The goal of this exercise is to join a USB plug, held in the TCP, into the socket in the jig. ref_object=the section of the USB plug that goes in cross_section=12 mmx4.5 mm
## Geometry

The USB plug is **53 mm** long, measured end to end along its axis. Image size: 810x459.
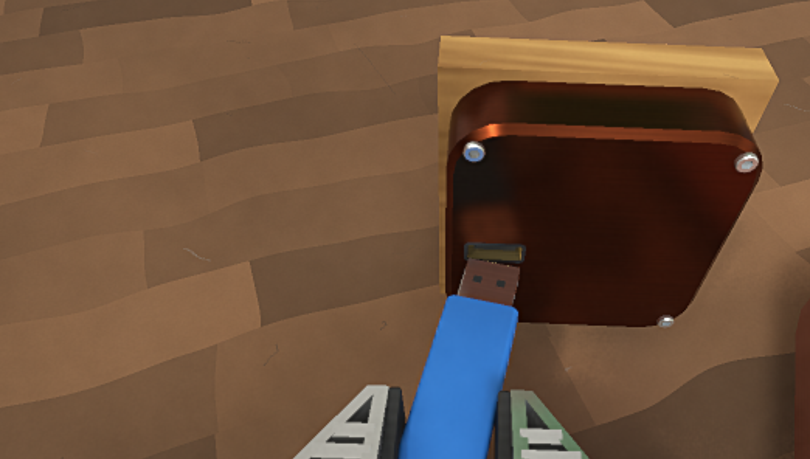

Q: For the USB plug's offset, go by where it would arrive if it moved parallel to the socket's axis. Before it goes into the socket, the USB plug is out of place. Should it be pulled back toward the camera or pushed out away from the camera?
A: Pulled back
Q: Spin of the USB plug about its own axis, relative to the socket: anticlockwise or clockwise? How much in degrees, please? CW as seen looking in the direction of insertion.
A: Anticlockwise, 1 degree
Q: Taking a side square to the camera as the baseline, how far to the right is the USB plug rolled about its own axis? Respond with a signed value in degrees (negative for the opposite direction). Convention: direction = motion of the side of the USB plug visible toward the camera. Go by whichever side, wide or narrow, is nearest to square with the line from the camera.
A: -7
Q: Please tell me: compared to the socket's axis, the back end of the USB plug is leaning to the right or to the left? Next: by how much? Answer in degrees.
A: Left, 12 degrees
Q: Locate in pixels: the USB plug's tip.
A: (493,268)
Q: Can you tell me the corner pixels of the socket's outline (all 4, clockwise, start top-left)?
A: (467,244), (522,247), (520,260), (467,258)
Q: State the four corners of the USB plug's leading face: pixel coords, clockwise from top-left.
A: (468,257), (520,267), (518,279), (468,269)
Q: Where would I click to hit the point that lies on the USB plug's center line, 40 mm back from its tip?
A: (449,428)
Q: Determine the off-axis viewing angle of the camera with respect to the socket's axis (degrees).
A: 49 degrees
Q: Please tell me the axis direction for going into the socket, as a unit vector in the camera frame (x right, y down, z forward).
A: [0.03, -0.77, 0.64]
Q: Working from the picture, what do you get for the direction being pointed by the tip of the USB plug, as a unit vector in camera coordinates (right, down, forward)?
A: [0.24, -0.74, 0.62]
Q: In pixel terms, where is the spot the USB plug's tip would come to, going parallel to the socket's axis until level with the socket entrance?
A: (493,258)
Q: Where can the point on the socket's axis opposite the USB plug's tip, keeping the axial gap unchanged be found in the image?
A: (494,262)
